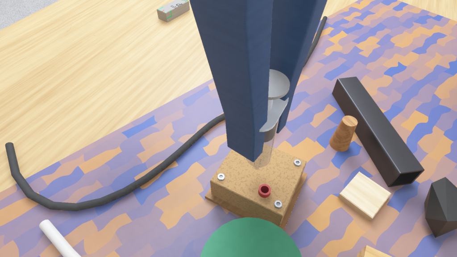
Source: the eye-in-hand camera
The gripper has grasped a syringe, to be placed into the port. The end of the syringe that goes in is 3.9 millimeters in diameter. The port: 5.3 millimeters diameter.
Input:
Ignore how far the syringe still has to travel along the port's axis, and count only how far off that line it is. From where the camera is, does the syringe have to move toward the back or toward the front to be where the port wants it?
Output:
front
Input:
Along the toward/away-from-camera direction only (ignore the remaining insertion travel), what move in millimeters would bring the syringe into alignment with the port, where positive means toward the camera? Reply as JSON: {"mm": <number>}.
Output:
{"mm": 8}
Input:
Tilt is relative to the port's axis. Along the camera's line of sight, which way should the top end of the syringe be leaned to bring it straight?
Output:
Away from the camera
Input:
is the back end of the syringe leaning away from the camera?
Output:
no
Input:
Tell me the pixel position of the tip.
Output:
(256, 167)
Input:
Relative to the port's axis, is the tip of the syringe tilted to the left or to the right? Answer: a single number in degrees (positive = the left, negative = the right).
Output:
0.6
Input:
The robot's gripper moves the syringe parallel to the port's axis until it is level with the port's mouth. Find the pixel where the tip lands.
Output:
(255, 177)
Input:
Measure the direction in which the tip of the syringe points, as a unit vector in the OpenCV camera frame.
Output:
[0.00, 0.62, 0.79]
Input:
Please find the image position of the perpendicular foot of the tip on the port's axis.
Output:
(266, 180)
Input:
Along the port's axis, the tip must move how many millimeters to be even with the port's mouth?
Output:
11 mm
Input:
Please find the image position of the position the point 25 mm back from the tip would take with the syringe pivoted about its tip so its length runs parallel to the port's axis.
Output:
(259, 143)
